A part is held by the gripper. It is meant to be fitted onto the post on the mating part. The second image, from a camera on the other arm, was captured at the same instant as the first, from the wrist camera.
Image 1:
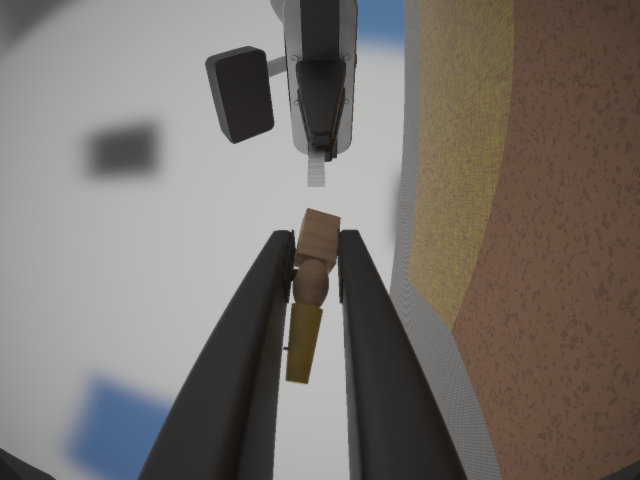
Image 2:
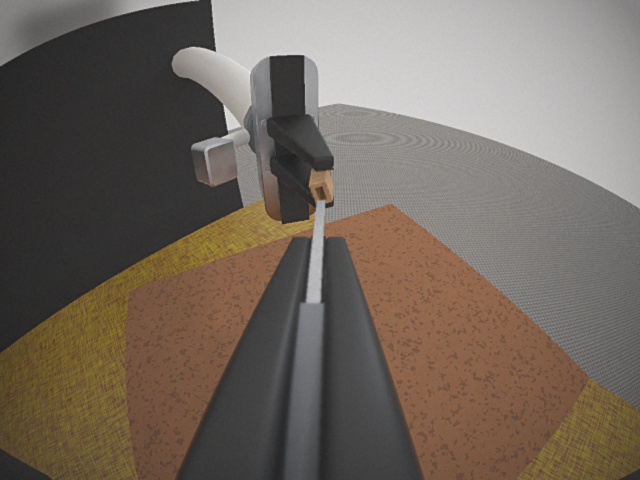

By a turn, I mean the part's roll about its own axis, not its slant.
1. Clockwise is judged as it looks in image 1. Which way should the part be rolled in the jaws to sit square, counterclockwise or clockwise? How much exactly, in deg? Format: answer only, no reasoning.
18° counterclockwise
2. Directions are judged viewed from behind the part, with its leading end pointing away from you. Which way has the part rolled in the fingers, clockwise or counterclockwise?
Clockwise
